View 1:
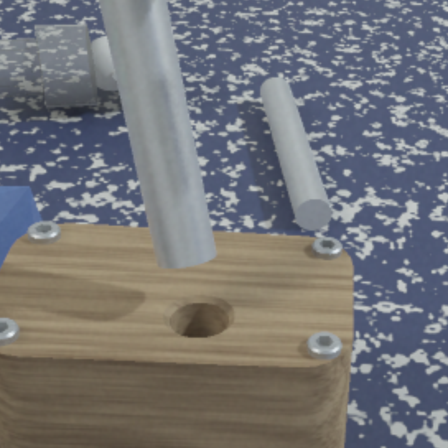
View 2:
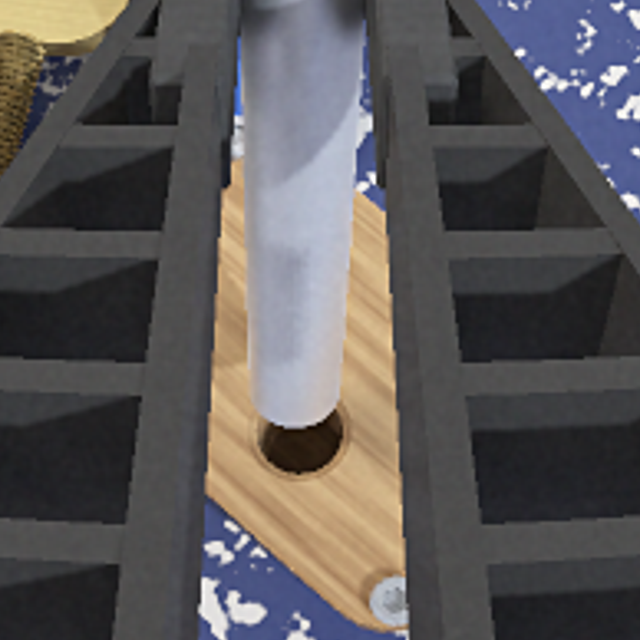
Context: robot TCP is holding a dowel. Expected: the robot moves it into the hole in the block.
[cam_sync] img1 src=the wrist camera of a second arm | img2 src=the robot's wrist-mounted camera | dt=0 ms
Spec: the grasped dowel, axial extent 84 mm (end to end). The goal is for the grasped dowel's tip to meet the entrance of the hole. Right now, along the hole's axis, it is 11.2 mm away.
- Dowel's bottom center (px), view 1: (187, 259)
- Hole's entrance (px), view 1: (199, 315)
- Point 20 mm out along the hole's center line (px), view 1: (195, 227)
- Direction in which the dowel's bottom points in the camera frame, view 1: [0.12, 0.94, 0.33]
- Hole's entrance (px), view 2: (299, 430)
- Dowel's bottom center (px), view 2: (294, 389)
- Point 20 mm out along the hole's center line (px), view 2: (289, 401)
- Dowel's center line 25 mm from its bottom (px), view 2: (297, 259)
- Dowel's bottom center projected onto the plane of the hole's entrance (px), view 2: (299, 406)
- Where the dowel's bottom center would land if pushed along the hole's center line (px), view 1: (189, 307)
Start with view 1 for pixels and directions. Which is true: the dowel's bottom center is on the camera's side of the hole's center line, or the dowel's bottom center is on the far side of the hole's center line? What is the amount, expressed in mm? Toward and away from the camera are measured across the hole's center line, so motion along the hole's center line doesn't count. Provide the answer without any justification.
2.7 mm to the far side
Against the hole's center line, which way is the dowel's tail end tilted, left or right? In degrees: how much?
8.8° left
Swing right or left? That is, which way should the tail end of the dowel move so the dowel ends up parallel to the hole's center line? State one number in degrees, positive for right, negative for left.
8.8
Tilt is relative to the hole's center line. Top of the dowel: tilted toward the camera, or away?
Away
